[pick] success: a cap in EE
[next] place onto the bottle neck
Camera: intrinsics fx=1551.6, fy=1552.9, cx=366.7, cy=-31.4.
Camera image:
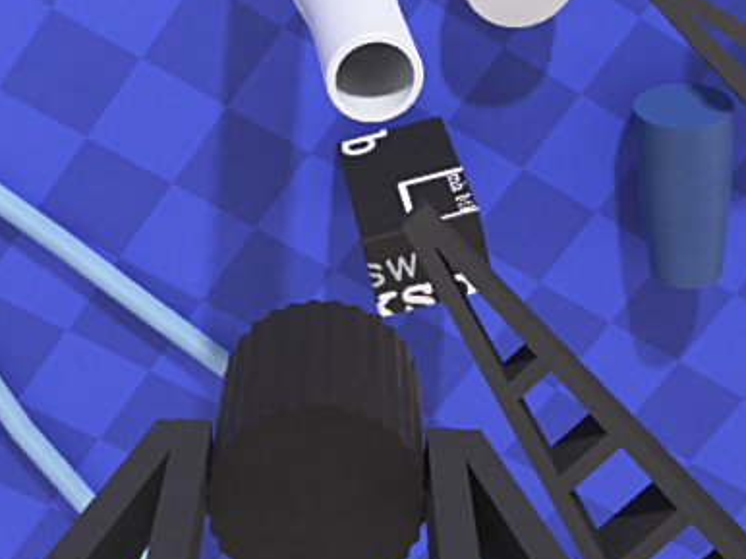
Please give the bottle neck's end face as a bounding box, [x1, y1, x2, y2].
[326, 33, 423, 122]
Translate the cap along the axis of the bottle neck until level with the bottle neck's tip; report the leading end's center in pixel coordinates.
(274, 130)
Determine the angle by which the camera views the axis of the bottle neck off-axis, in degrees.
26
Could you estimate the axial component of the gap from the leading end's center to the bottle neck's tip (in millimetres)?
52.7
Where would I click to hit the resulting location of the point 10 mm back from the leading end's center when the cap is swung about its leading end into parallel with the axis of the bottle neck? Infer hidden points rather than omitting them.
(333, 459)
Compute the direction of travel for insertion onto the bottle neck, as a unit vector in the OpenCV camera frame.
[-0.14, -0.36, 0.92]
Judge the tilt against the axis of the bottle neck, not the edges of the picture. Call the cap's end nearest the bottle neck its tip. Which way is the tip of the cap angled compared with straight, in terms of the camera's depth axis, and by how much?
Away from the camera, 8°
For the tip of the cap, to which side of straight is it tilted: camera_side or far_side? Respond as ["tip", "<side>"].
["tip", "far_side"]
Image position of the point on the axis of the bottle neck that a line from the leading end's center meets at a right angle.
(455, 320)
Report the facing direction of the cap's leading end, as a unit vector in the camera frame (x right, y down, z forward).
[-0.01, -0.26, 0.97]
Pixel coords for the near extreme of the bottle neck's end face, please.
(364, 35)
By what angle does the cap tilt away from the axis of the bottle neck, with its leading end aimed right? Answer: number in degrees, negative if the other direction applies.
6
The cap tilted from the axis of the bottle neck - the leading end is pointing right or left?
Right
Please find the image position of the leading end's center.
(321, 388)
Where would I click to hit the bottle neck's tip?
(375, 78)
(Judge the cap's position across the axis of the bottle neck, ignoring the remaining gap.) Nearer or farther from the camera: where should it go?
nearer
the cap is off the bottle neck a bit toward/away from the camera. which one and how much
away, 3.4 mm
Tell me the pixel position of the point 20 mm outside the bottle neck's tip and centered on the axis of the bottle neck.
(400, 154)
